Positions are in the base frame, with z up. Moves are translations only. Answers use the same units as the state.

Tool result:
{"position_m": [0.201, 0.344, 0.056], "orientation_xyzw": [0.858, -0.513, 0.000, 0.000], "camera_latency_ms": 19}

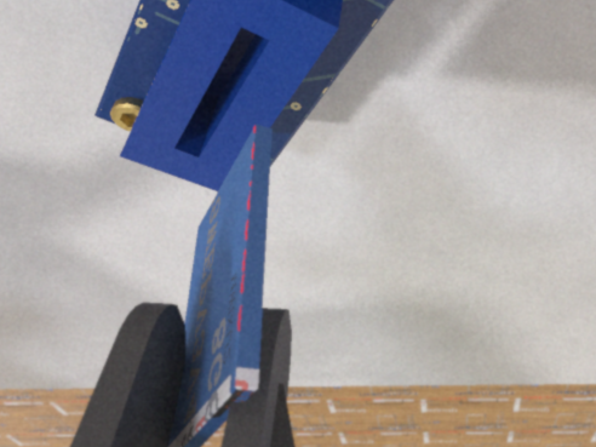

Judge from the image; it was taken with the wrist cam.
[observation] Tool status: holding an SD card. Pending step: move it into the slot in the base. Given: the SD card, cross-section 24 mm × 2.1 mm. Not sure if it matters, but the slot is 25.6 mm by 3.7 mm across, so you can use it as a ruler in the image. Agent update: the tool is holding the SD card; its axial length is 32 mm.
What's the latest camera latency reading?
19 ms
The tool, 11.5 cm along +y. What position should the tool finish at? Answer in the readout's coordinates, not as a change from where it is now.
[0.201, 0.459, 0.056]
